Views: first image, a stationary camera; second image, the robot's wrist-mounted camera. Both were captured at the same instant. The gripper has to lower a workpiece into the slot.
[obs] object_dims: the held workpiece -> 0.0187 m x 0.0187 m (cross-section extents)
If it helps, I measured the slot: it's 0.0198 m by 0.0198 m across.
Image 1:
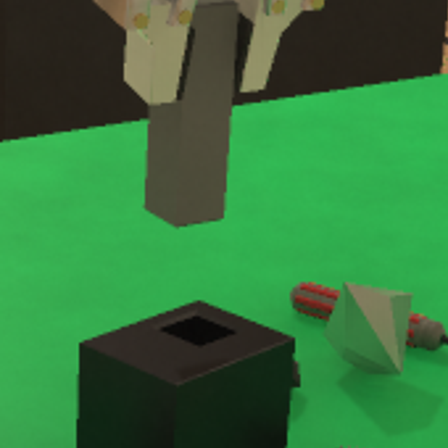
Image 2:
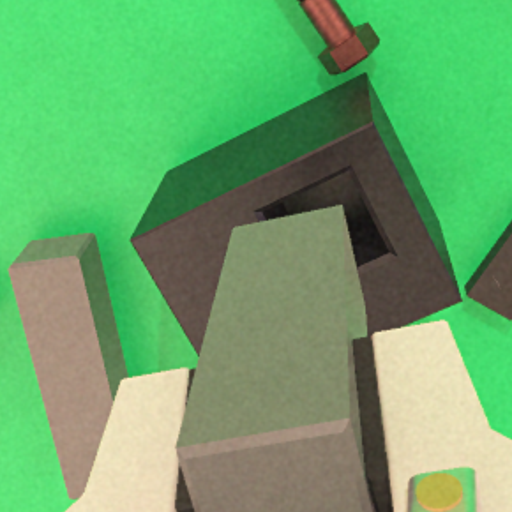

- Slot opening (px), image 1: (198, 327)
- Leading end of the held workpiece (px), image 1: (183, 215)
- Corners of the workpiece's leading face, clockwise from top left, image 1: (147, 211), (191, 204), (219, 220), (175, 227)
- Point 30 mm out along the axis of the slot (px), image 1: (203, 241)
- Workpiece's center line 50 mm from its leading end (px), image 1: (192, 63)
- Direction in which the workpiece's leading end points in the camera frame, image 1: [-0.05, 0.89, 0.45]
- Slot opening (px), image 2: (325, 234)
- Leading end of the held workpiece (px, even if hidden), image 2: (299, 265)
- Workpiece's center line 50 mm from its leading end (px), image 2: (288, 414)
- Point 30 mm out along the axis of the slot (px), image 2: (324, 291)
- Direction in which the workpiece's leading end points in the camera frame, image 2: [0.09, -0.36, 0.93]
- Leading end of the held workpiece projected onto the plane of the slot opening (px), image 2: (305, 199)
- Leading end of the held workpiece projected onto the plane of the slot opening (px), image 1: (178, 320)
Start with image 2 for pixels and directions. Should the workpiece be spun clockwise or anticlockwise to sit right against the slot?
anticlockwise
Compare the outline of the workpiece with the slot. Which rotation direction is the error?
Clockwise
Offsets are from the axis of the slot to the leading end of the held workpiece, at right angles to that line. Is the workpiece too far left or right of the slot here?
left
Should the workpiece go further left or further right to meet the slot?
right
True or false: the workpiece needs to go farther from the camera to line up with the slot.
True
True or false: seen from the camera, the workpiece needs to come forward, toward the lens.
False
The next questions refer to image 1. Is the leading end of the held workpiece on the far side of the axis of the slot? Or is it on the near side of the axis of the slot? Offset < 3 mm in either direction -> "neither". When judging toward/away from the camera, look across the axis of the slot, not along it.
Far side
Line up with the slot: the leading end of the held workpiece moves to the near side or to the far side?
Near side
